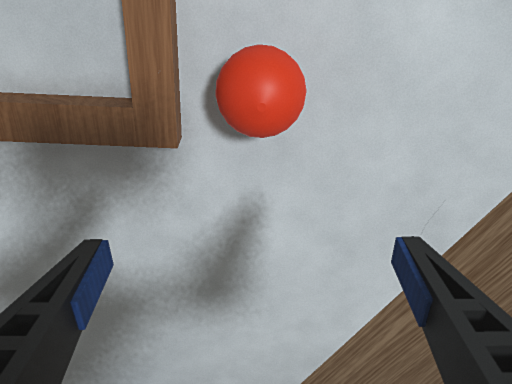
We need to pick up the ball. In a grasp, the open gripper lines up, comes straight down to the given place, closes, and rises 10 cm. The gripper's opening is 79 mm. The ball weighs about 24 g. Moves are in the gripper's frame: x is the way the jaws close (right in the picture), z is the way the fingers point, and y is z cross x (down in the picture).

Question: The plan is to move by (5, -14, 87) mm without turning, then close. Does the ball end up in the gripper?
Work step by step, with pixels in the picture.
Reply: Open fingertips: (173, 103) and (352, 101)
Their height above the table: 36 mm
Way in: clear.
The fingers overlap it by 7 mm from their tips.
They meet a corner or a slope.
That's too steep for friction to hold.
Answer: No.

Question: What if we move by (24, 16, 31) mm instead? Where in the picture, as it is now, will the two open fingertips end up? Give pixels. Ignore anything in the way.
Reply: (210, 231) and (427, 229)

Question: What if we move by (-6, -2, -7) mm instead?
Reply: (80, 264) and (380, 261)

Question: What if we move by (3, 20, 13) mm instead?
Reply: (142, 274) and (379, 272)
